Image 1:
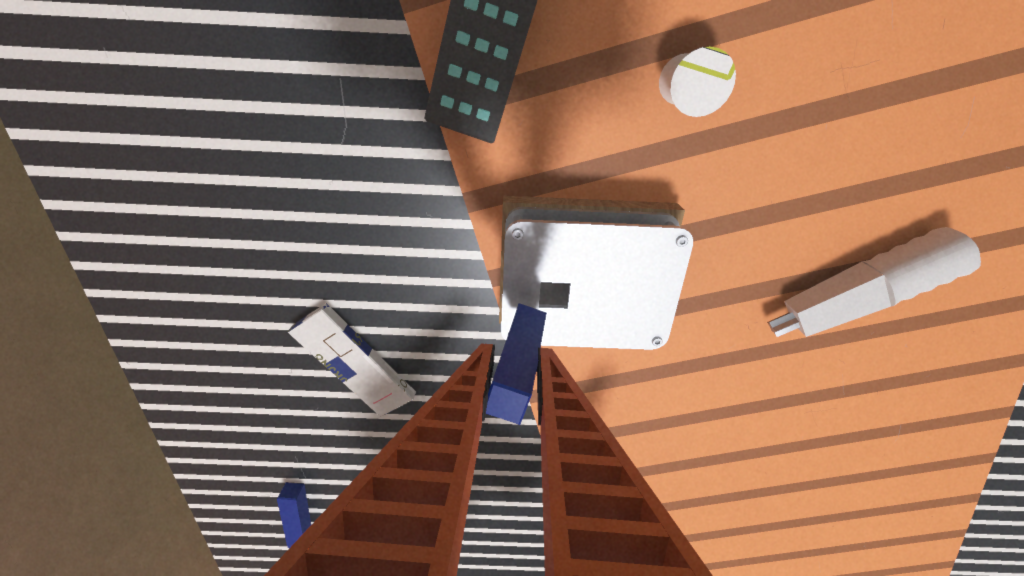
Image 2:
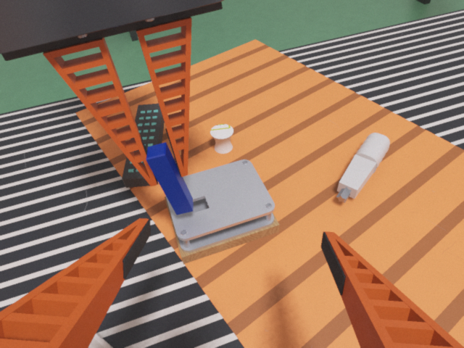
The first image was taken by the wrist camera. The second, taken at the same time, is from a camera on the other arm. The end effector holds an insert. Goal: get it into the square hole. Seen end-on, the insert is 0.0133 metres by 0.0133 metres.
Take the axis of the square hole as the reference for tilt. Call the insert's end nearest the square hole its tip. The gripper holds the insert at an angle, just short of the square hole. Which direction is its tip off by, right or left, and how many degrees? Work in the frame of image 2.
Right, 9 degrees
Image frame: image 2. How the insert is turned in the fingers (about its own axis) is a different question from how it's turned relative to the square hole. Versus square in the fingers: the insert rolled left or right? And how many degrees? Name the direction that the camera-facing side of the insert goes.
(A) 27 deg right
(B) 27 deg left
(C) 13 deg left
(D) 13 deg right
C
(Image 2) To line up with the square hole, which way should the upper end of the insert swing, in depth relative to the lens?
Toward the lens
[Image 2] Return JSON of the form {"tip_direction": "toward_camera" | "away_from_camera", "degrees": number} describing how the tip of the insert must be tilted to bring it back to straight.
{"tip_direction": "away_from_camera", "degrees": 5}
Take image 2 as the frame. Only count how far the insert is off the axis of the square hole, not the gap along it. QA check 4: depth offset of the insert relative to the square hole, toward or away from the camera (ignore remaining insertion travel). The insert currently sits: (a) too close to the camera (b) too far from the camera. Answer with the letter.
a
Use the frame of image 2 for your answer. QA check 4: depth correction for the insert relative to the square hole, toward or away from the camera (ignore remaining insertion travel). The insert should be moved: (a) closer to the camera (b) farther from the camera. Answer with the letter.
b
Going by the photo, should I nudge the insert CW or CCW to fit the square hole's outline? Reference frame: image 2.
Nudge it 13° CCW.
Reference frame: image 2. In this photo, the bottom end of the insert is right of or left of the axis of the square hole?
left
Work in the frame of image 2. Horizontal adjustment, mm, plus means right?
11.3 mm
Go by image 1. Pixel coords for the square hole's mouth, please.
(554,295)
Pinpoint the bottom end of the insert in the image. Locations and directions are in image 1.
(528,319)
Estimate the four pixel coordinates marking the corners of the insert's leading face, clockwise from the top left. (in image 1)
(520,304), (545,312), (537,334), (512,326)
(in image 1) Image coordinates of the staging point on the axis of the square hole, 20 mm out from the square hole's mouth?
(558,319)
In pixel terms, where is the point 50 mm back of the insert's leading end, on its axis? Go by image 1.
(511,385)
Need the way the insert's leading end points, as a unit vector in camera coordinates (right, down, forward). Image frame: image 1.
[0.16, -0.38, 0.91]
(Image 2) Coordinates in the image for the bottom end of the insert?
(185,207)
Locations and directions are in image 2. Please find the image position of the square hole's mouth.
(199,204)
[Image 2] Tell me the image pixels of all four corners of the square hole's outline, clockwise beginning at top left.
(188,200), (204,195), (209,208), (193,213)
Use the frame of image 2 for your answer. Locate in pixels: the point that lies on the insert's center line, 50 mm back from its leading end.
(161,161)
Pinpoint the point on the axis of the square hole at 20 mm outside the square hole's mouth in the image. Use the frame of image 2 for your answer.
(195,188)
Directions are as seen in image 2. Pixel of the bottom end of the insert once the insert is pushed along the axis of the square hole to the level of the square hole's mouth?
(187,215)
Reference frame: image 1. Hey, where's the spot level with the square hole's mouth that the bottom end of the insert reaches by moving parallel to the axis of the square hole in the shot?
(528,307)
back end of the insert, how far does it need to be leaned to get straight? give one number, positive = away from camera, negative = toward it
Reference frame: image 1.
+7°
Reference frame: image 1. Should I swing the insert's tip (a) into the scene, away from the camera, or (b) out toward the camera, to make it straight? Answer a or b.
b
